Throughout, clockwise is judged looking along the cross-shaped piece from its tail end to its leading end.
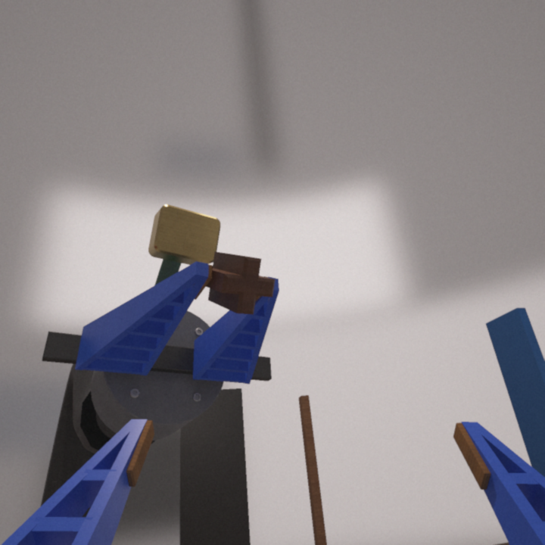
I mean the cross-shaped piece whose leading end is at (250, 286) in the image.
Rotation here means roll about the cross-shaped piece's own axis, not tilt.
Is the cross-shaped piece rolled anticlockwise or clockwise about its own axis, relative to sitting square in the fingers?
Clockwise
